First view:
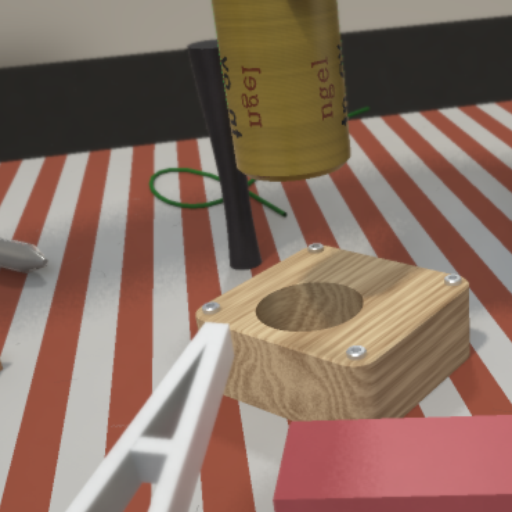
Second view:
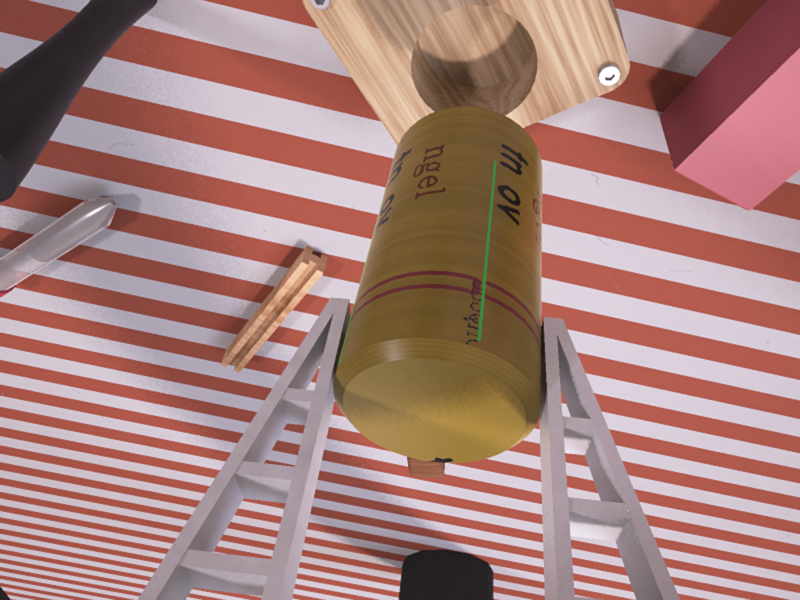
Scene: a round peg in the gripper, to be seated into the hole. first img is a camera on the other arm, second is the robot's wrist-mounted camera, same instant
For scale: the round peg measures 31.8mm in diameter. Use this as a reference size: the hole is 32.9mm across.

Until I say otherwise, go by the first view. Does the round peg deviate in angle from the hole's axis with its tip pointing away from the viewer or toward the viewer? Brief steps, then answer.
If it were straight, the round peg would be seen about 73° from end-on
It's seen about 75° from end-on
Its rear end leans 75 - 73 = 2° away from the viewer, so its tip points toward the viewer
Final answer: toward
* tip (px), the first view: [294, 166]
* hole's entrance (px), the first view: [309, 305]
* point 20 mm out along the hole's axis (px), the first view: [302, 244]
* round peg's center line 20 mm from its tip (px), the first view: [285, 93]
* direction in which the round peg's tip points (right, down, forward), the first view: [0.08, 0.89, 0.45]
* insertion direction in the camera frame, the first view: [0.06, 0.87, 0.48]
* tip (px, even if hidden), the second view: [467, 167]
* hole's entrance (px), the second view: [473, 68]
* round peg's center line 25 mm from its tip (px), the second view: [456, 244]
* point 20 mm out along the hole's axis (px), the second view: [470, 109]
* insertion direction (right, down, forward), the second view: [0.11, -0.73, 0.67]
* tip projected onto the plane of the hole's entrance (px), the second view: [474, 68]
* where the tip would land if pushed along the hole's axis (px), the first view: [310, 306]
